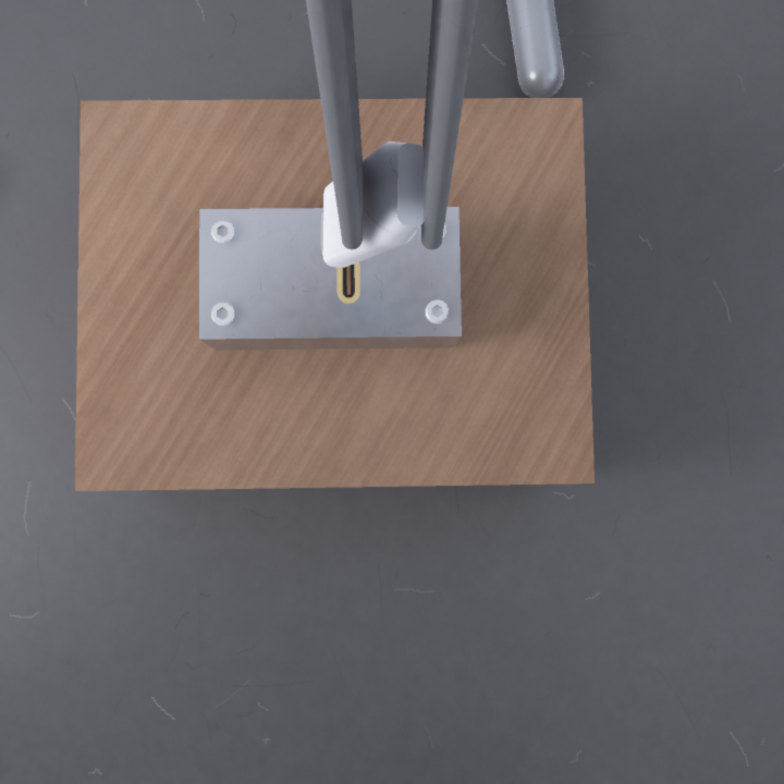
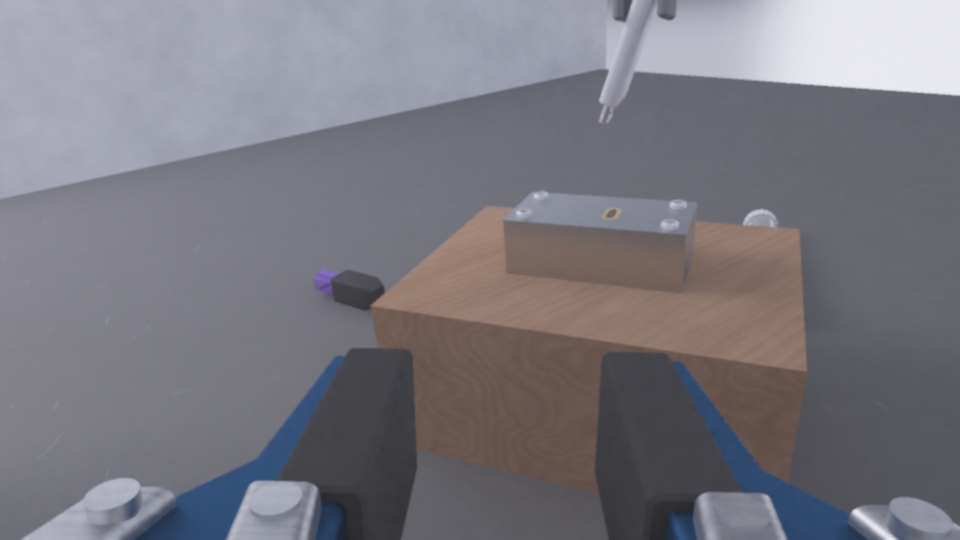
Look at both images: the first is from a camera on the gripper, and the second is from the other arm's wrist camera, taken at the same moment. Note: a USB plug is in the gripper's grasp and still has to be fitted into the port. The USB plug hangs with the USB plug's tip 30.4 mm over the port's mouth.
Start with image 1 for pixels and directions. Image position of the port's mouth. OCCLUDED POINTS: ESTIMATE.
(348, 279)
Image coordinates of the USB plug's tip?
(326, 232)
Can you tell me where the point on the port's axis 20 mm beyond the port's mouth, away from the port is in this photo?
(345, 258)
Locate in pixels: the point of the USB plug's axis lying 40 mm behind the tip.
(403, 189)
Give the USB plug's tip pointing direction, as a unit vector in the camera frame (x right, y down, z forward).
[-0.35, -0.02, 0.94]
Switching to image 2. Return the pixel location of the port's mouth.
(611, 213)
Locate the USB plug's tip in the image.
(605, 119)
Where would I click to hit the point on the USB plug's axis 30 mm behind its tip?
(638, 24)
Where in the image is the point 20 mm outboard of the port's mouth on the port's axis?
(612, 154)
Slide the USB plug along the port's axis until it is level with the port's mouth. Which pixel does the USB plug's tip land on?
(604, 210)
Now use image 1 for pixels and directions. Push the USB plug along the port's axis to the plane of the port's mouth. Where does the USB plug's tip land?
(334, 267)
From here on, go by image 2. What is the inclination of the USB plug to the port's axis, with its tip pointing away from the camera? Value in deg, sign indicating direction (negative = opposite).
10
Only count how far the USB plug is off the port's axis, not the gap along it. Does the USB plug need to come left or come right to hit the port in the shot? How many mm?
Right, 2.5 mm
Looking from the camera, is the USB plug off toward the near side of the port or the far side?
Far side
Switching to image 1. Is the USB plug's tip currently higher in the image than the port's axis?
Yes
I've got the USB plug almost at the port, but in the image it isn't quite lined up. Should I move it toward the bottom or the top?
bottom
